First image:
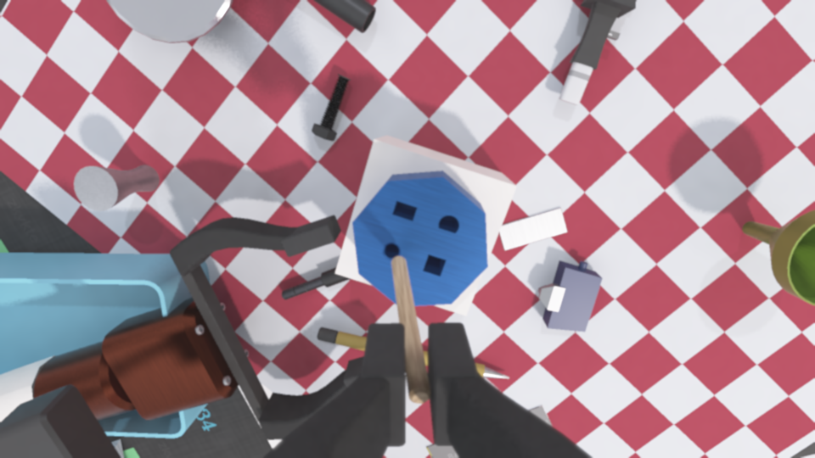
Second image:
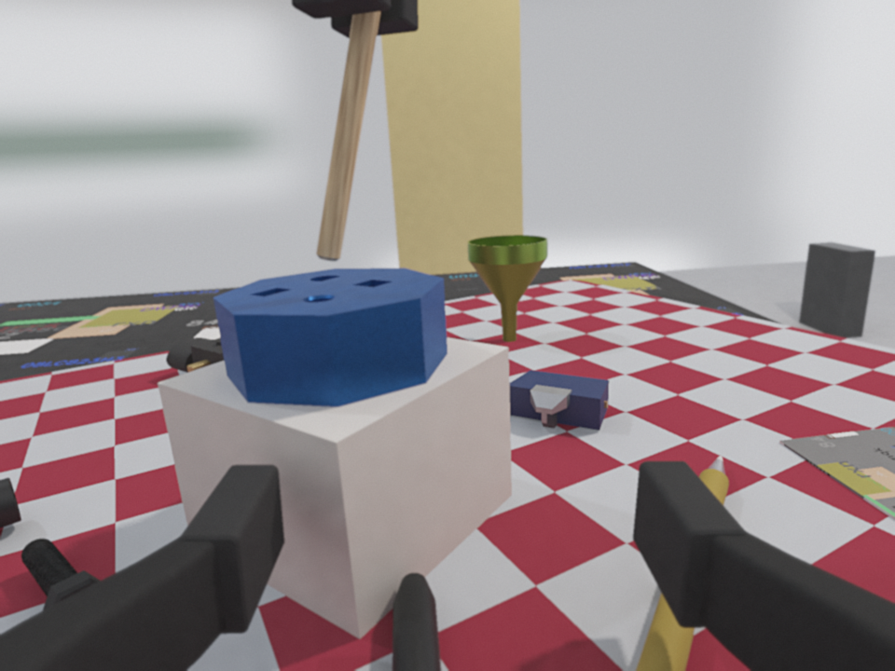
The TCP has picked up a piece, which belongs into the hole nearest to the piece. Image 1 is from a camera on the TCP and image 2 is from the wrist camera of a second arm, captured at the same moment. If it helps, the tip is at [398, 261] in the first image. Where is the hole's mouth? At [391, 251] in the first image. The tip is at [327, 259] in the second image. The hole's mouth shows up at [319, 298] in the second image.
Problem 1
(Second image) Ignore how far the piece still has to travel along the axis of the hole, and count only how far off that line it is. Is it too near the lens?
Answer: No
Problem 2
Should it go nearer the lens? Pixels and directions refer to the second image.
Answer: Yes
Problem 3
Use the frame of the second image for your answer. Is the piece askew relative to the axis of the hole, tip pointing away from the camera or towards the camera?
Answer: Towards
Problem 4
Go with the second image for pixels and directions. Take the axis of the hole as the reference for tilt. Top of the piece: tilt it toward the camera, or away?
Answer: Toward
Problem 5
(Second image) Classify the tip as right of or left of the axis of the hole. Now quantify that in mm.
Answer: Right, 3.2 mm
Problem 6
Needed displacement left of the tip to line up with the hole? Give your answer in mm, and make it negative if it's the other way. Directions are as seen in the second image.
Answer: 3.2
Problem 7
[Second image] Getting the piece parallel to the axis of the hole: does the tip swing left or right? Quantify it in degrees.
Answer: Right, 15°
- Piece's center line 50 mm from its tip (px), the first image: [411, 340]
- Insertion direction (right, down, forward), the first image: [0.07, -0.25, 0.97]
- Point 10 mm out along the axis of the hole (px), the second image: [314, 259]
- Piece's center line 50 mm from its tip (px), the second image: [360, 54]
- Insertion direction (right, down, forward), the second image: [0.05, 0.96, 0.29]
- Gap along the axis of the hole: 9.2 mm
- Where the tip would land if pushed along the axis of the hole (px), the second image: [331, 295]
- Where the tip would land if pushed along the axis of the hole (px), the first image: [400, 254]
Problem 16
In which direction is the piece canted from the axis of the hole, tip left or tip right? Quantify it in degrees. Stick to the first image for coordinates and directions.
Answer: Left, 13°
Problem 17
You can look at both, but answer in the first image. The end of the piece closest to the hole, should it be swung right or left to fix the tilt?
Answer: It should be swung right.
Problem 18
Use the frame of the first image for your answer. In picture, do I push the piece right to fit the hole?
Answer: No
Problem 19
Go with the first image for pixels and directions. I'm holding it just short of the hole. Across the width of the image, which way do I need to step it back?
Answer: To the left.
